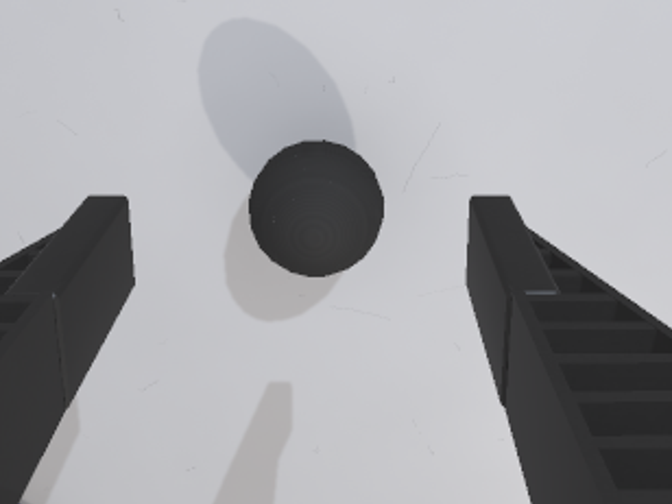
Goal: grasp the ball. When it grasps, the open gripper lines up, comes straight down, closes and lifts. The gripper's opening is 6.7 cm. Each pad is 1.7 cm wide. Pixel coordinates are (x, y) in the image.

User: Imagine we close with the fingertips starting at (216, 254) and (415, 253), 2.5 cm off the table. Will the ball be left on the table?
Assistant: No
